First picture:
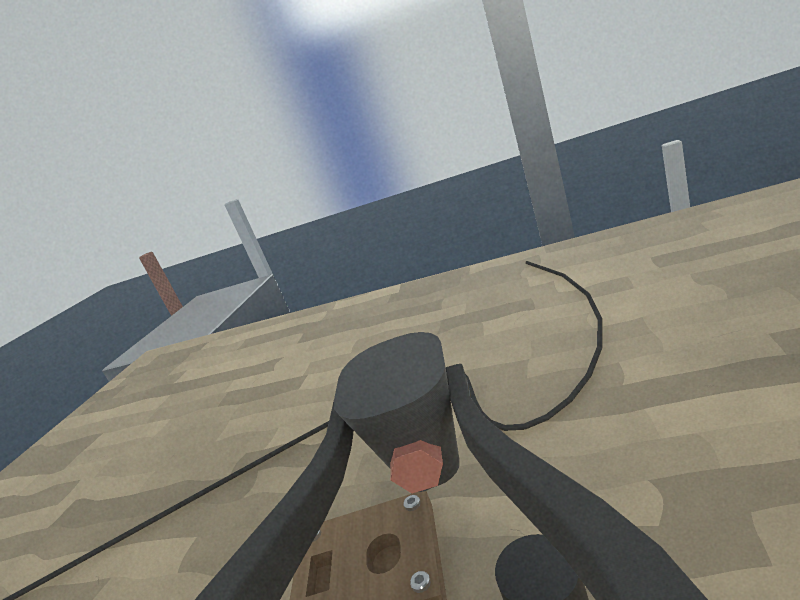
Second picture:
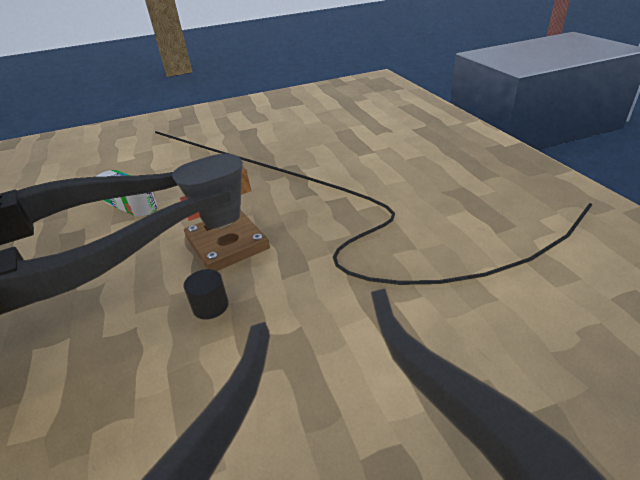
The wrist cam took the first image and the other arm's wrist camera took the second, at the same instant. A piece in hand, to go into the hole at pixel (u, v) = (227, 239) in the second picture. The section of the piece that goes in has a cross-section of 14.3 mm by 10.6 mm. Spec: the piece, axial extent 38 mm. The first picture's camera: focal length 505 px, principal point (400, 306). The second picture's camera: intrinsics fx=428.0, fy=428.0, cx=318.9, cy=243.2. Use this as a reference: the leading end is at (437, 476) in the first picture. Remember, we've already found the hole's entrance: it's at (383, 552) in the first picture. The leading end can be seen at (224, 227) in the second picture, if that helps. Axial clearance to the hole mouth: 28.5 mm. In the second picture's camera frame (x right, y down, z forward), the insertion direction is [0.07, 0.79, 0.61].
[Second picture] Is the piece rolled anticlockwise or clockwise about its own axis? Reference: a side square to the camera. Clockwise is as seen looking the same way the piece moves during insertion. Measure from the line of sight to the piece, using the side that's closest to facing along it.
anticlockwise
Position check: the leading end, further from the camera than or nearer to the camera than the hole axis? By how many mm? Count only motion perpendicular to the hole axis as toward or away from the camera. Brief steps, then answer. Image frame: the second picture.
The second picture: leading end at (224, 227), hole at (227, 239)
The first picture: leading end at (437, 476), hole at (383, 552)
Let g be the gap along the axis, d the offset away from the second picture's camera, and s the offset to the right in the second picture
s ≈ 0.1 mm
In the second picture it looks 7.6 mm out along the axis: 0.82 g + 0.57 d = 7.6
In the first picture it looks 23.2 mm across the axis (right is positive): -0.84 d + 0.55 s = 23.2
Solving: g = 28.4 mm, d = -27.6 mm
Answer: 27.6 mm nearer
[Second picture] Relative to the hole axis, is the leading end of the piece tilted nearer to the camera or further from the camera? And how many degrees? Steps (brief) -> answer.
Leading end at (224, 227)
30 mm back along its center line: (211, 181)
If it were straight, that would be at (213, 182)
The difference has a component of 0.9 px further from the camera
At about 0.85 px/mm, that's 0.9 / 0.85 = 1.1 mm
Its tail end leans asin(1.1 / 30) = 2° that way, so its leading end points nearer to the camera
Answer: 2° nearer
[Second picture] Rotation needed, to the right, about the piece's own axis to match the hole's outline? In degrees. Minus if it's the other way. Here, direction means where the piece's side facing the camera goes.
3
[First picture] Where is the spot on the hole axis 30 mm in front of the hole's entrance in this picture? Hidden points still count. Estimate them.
(350, 484)
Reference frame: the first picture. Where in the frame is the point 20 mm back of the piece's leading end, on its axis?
(413, 424)
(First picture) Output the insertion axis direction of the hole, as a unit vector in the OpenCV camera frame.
[0.33, 0.88, 0.36]
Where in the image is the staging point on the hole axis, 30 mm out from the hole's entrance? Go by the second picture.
(217, 202)
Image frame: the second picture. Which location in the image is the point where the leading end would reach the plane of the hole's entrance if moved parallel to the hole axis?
(233, 263)
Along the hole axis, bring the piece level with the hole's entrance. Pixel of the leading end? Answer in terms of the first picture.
(464, 545)
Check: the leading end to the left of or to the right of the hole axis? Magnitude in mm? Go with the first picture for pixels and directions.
24.5 mm right
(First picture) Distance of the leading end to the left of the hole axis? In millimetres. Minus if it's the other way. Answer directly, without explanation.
-24.5
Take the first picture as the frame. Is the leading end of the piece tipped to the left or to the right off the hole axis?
right
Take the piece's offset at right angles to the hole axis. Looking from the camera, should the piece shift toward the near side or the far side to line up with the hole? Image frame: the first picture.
Far side
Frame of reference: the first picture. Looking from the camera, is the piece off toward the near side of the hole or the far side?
Near side
